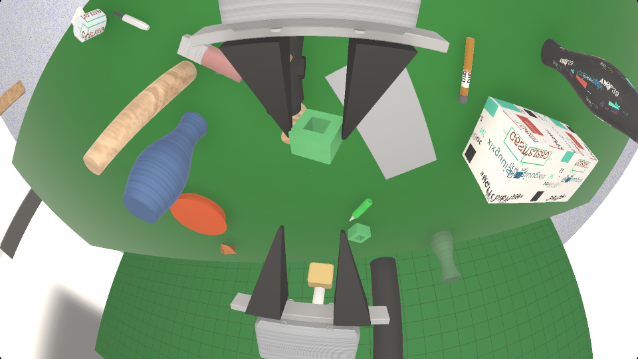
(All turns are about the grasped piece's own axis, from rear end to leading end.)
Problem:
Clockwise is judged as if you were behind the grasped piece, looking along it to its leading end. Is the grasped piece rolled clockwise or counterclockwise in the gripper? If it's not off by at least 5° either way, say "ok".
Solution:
clockwise
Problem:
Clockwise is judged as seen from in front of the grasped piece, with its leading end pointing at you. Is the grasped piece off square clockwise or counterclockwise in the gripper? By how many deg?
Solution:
21° counterclockwise
